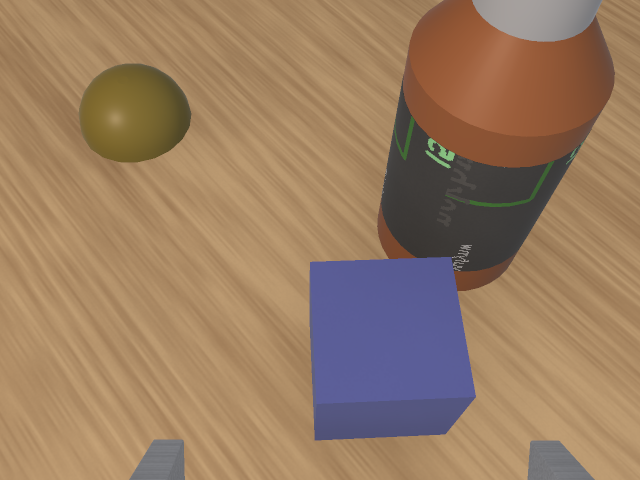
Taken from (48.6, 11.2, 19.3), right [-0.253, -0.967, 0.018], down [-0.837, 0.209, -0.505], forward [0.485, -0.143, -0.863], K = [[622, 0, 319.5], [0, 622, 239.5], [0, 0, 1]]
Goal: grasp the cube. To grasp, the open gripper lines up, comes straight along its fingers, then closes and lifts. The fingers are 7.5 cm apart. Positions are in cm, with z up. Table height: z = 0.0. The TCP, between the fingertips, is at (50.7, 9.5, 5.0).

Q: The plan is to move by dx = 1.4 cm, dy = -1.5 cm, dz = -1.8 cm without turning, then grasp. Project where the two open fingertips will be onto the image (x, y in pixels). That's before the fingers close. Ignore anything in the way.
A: (246, 412) and (536, 414)

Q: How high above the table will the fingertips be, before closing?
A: 3.2 cm

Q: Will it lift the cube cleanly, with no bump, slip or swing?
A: Yes.
